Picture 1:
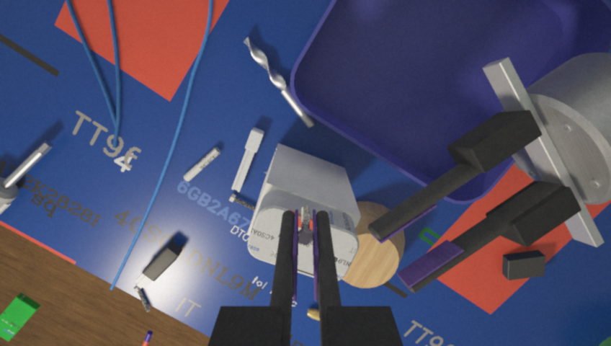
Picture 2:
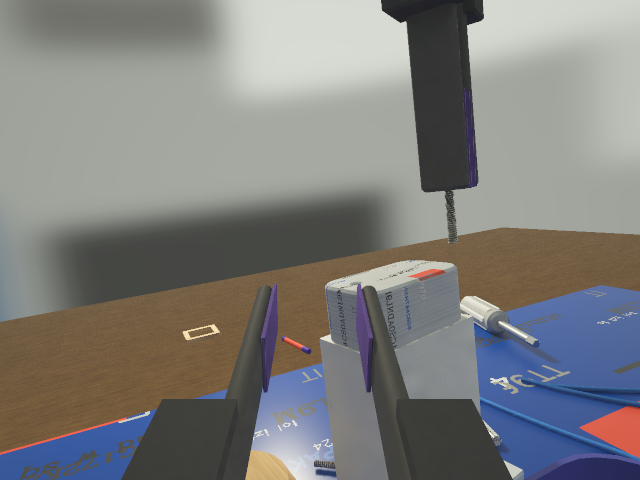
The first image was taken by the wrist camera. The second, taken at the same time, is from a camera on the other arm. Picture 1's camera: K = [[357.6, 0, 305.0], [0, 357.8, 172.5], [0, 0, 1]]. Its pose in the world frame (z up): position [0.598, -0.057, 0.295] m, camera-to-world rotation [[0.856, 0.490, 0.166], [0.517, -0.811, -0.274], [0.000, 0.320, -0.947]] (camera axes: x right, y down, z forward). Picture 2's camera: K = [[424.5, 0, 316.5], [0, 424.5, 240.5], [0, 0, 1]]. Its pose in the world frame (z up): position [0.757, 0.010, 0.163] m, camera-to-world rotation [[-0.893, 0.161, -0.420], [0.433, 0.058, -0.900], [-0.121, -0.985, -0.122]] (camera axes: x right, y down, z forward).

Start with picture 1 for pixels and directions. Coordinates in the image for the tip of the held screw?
[305, 209]
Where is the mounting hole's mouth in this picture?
[334, 260]
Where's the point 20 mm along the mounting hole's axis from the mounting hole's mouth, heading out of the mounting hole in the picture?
[337, 282]
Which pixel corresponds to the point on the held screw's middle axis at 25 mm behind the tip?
[305, 233]
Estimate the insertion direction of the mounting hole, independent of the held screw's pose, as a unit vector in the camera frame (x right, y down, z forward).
[0.00, -0.32, 0.95]
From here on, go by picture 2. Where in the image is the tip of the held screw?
[453, 242]
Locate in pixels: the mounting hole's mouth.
[356, 283]
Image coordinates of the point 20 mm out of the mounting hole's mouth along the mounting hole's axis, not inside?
[351, 236]
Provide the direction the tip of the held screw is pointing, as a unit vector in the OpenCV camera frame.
[0.12, 0.99, 0.12]
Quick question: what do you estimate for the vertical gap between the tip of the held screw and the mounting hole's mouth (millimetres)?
13 mm
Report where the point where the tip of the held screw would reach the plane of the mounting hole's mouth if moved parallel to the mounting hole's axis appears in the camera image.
[455, 275]
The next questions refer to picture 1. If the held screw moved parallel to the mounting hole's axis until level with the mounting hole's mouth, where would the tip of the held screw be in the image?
[305, 198]
